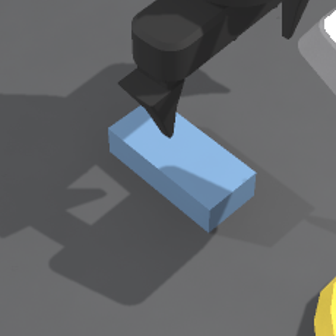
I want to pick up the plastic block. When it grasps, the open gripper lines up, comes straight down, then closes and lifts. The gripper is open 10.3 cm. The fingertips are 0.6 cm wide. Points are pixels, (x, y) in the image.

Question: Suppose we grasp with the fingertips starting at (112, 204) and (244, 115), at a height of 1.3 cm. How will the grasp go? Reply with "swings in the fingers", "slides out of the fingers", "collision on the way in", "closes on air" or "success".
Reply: success
